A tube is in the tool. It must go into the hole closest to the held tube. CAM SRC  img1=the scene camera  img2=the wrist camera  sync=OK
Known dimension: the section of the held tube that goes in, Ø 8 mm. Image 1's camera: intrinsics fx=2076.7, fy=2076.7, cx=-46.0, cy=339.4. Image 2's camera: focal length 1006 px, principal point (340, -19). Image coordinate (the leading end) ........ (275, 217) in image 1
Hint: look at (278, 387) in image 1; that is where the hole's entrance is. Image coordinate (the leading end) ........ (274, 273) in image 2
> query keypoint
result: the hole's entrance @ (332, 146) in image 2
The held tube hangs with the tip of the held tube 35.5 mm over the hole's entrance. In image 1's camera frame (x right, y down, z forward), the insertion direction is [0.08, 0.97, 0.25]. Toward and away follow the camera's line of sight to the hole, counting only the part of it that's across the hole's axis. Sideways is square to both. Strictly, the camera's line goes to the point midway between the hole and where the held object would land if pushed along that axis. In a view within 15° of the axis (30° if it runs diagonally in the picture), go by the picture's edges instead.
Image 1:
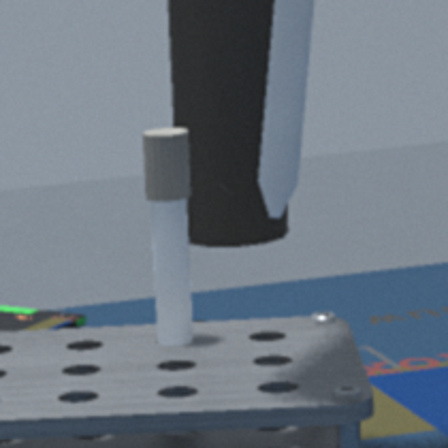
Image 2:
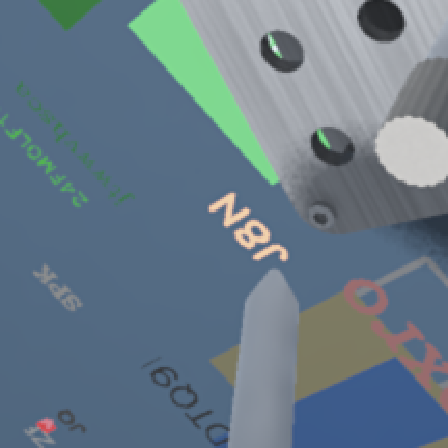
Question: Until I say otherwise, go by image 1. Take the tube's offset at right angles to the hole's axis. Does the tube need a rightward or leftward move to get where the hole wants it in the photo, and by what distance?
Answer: Leftward, 0.7 mm
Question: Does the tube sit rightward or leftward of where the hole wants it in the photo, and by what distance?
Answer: Rightward, 0.7 mm
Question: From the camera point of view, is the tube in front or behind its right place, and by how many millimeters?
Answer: Behind, 2.8 mm
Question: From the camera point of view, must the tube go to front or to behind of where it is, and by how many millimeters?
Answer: To front, 2.8 mm
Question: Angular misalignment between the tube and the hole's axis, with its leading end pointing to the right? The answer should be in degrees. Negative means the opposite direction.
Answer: -7
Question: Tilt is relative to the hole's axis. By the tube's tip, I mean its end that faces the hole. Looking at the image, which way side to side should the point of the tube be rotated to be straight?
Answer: Right
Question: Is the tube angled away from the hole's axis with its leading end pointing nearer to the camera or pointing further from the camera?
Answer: nearer
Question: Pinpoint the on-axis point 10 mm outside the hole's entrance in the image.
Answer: (276, 341)
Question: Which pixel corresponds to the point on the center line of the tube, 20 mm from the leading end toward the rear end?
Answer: (283, 120)
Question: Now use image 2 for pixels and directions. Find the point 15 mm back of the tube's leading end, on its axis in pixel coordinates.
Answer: (268, 347)
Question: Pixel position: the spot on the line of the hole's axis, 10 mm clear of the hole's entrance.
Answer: (313, 177)
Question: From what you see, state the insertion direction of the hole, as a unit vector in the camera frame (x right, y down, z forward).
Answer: [0.32, -0.41, 0.85]
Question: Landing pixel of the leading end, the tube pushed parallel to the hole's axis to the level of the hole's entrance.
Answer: (346, 146)
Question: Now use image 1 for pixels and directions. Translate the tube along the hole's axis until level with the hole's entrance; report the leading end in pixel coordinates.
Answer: (281, 383)
